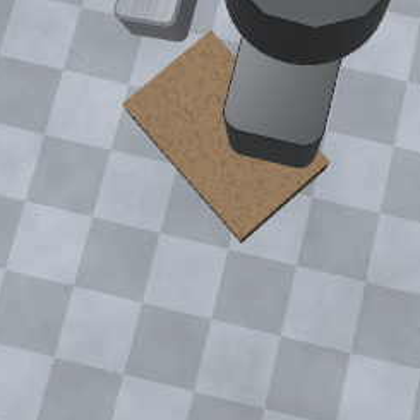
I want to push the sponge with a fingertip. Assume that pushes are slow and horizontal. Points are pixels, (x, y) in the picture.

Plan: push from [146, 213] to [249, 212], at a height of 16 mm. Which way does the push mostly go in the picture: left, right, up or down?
right

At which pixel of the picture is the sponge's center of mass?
[226, 136]

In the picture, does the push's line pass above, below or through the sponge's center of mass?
Below it

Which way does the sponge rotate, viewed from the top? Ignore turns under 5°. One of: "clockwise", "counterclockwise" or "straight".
counterclockwise
